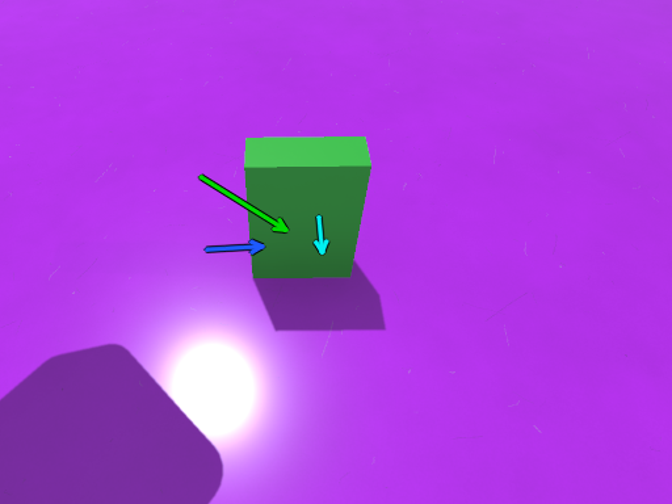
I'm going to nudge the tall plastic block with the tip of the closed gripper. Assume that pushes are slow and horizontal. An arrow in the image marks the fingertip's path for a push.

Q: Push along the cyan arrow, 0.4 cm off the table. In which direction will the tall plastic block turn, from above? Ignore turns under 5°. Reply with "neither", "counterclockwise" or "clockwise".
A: clockwise
